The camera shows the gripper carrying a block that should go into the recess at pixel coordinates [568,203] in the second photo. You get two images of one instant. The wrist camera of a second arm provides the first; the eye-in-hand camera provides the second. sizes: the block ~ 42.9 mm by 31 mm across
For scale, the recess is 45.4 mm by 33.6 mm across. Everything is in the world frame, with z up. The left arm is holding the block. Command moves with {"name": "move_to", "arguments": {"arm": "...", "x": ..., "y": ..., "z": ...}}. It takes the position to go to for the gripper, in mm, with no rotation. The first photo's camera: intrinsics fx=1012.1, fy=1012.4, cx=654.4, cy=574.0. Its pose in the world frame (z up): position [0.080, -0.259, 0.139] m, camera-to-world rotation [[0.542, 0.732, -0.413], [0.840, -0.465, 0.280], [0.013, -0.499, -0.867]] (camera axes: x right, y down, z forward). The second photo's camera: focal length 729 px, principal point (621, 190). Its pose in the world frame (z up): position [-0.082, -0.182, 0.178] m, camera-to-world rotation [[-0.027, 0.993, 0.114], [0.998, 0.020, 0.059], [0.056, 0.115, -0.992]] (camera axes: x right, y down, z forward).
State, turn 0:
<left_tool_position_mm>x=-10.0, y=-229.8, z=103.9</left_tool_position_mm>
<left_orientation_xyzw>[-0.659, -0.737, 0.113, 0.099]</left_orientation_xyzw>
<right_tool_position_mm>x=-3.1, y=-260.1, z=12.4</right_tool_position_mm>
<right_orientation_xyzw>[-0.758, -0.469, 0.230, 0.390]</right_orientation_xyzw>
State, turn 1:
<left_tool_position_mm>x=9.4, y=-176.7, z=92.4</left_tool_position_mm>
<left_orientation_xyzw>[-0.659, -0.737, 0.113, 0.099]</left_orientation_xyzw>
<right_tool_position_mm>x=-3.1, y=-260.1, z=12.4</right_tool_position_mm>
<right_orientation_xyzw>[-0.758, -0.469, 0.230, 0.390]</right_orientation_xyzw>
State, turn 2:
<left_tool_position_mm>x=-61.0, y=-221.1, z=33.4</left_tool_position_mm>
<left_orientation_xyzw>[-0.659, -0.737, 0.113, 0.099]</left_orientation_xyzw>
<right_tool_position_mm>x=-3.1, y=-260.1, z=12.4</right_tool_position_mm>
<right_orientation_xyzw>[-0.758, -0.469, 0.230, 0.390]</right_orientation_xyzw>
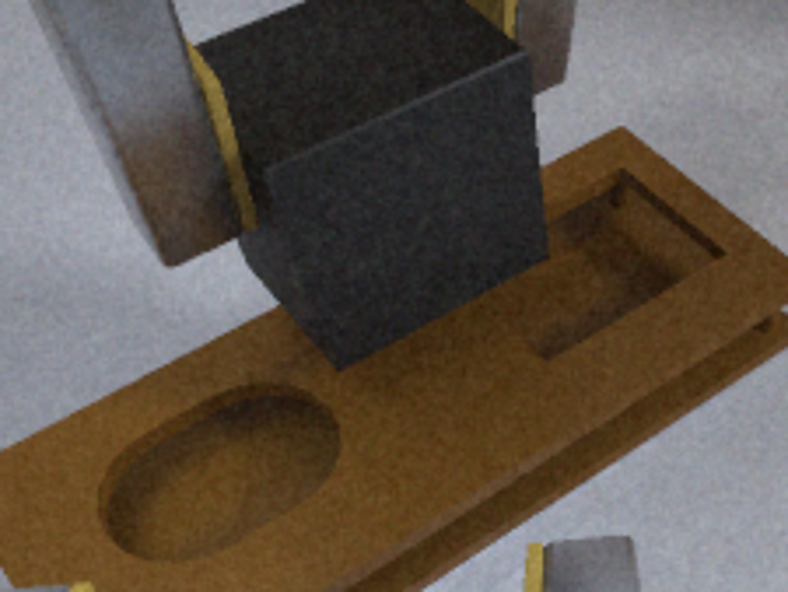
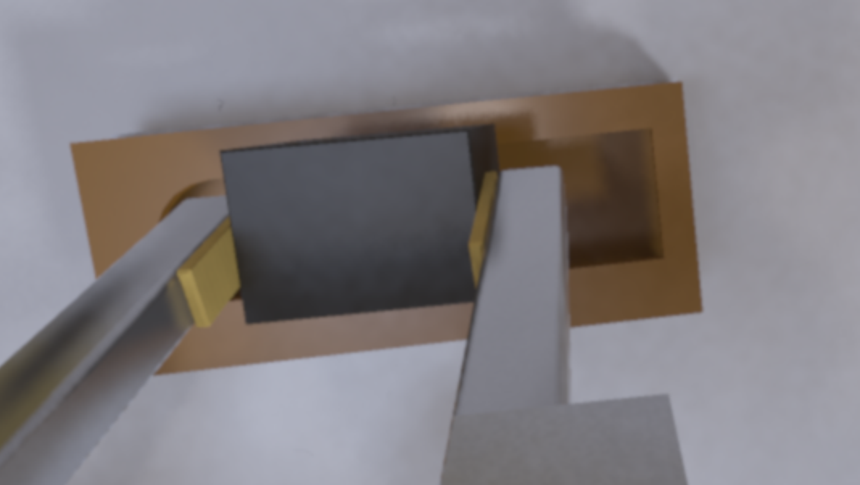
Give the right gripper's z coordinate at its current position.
12.4 mm

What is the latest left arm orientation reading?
[-0.659, -0.737, 0.113, 0.099]
